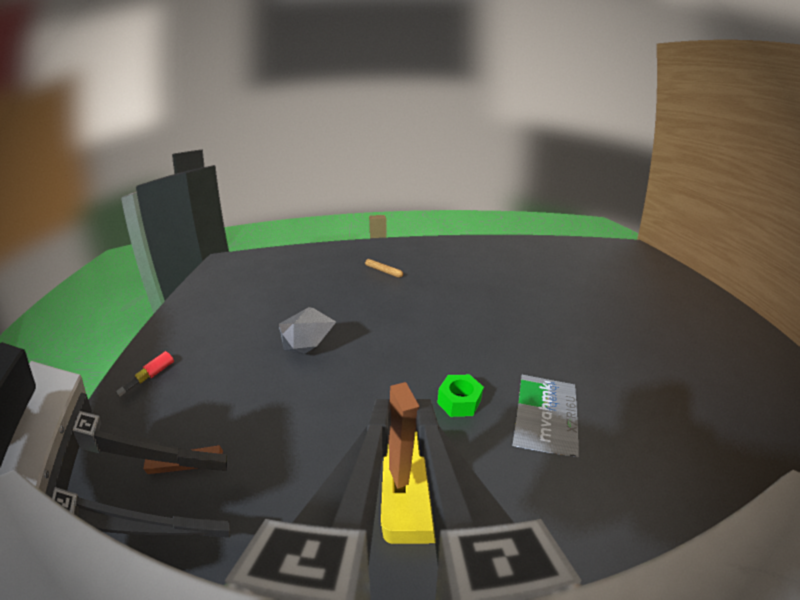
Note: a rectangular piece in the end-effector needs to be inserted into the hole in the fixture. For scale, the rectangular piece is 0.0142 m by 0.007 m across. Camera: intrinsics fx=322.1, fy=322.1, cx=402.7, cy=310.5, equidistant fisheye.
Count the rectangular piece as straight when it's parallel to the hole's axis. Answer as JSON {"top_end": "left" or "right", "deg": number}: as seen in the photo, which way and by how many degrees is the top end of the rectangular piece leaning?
{"top_end": "right", "deg": 2}
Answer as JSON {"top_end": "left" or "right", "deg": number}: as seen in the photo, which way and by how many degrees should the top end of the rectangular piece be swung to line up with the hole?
{"top_end": "left", "deg": 2}
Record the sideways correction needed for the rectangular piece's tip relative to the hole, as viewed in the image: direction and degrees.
Right, 2°
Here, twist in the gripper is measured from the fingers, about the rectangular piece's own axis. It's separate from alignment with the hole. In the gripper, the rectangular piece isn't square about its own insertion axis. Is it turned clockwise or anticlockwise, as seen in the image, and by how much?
anticlockwise, 21°
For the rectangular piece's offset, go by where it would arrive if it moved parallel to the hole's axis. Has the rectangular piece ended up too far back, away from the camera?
No
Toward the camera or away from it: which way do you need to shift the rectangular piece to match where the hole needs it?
Away
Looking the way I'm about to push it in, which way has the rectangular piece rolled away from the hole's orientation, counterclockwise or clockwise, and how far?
Counterclockwise, 21°.
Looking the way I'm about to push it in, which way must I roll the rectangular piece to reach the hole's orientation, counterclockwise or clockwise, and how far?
Clockwise, 21°.
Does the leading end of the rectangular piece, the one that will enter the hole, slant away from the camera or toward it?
away
